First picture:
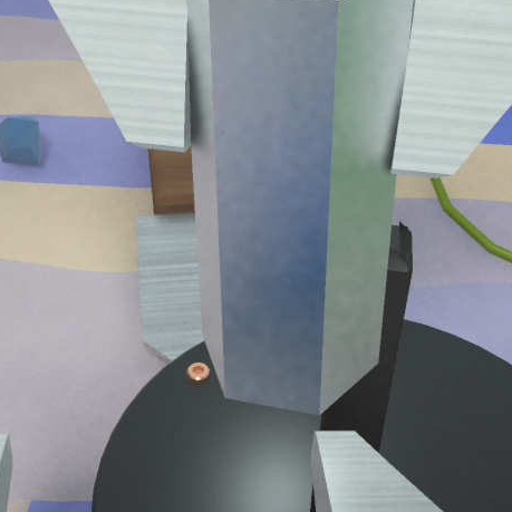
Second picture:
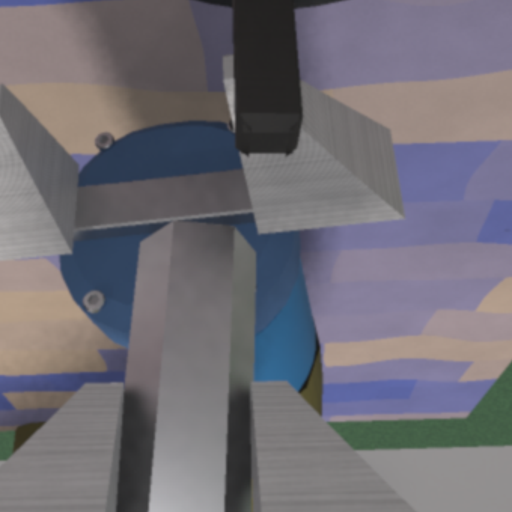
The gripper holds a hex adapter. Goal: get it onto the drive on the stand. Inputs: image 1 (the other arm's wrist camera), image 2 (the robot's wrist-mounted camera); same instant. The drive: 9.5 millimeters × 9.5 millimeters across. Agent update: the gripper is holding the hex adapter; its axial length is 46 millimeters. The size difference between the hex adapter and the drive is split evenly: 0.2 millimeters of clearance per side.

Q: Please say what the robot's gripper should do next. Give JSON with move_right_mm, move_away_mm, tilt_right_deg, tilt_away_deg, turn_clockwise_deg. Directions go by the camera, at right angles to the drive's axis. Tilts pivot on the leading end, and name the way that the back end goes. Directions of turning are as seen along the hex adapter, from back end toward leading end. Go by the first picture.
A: {"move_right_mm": 9.4, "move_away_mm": 27.3, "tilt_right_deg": 3, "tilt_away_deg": 0, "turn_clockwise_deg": 24}
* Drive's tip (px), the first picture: (379, 235)
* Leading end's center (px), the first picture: (288, 350)
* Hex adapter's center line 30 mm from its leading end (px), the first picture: (291, 117)
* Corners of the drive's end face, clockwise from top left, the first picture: (352, 215), (407, 221), (408, 256), (350, 250)
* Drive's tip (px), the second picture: (268, 143)
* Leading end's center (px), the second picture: (198, 246)
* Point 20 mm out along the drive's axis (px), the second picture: (275, 267)
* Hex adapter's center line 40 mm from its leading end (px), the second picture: (182, 494)
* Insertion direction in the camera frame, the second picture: [-0.03, -0.83, 0.55]
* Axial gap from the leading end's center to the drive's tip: 3 mm
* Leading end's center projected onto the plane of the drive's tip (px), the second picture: (198, 229)
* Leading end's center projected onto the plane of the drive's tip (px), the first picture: (286, 370)
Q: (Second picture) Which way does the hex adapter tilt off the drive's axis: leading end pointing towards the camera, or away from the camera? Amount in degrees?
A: 0 degrees
